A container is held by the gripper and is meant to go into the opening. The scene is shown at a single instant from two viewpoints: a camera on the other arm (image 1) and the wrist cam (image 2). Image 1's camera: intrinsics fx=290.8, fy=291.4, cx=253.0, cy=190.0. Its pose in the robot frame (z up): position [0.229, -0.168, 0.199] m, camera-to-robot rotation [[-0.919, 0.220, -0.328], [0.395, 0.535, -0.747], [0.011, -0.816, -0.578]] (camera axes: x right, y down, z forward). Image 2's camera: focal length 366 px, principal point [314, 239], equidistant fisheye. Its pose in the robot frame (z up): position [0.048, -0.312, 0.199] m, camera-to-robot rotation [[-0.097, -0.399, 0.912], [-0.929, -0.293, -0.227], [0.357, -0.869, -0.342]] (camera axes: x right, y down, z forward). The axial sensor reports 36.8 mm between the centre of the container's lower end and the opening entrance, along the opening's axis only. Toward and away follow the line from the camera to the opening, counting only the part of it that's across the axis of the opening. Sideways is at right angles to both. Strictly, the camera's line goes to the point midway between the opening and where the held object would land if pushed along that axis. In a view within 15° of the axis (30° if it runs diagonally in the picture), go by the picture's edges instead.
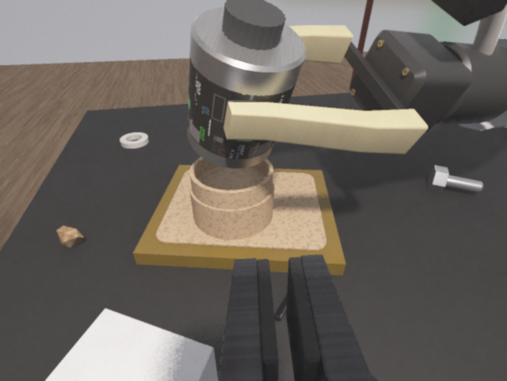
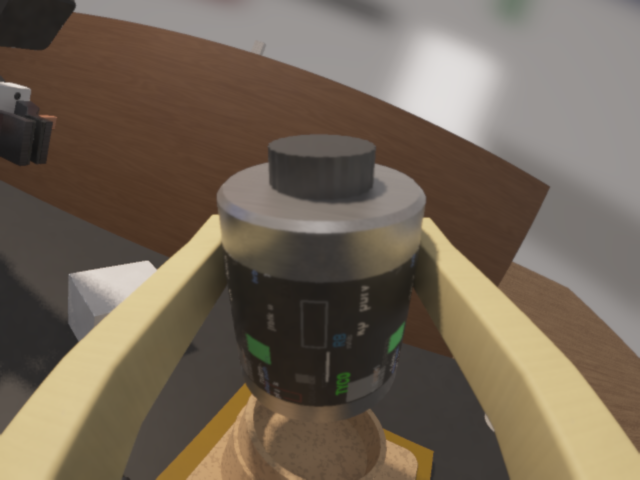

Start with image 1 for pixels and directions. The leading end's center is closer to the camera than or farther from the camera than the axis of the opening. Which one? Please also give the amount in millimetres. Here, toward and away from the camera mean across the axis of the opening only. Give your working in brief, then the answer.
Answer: Image 1: leading end at [230, 137], opening at [231, 168]
Image 2: leading end at [318, 362], opening at [319, 426]
Let g be the gap along the axis, d the offset away from image 1's camera, and s the offset to the right in image 1
s ≈ 0.1 mm
In image 1 it looks 23.8 mm out along the axis: 0.86 g + 0.51 d = 23.8
In image 2 it looks -14.7 mm across the axis (right is positive): 0.98 d + 0.21 s = -14.7
Solving: g = 36.6 mm, d = -15.0 mm
Answer: Closer, 15.0 mm

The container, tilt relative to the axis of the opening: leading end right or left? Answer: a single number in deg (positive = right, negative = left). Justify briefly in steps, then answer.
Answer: Leading end at [230, 137]
50 mm back along its center line: [242, 79]
If it were straight, that would be at [228, 68]
The difference has a component of 13.1 px right
At about 1.54 px/mm, that's 13.1 / 1.54 = 8.5 mm
Its upper end leans asin(8.5 / 50) = 10° that way, so its leading end points left
Answer: -10

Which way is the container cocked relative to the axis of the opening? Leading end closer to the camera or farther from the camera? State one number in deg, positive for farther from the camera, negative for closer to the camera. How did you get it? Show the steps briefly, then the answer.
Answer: If it were straight, the container would be seen about 65° from end-on
It's seen about 47° from end-on
Its upper end leans 65 - 47 = 18° closer to the camera, so its leading end points farther from the camera
Answer: 18
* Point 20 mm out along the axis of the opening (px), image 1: [230, 148]
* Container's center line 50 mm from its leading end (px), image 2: [320, 261]
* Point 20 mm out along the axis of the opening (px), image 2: [335, 401]
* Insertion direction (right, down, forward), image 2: [-0.36, 0.87, 0.34]
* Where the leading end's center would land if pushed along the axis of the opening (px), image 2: [290, 414]
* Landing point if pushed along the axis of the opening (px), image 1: [232, 177]

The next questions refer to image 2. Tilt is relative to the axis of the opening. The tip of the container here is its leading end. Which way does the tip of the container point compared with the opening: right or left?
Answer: Right

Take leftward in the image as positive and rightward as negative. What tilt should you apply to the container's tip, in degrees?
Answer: 17°
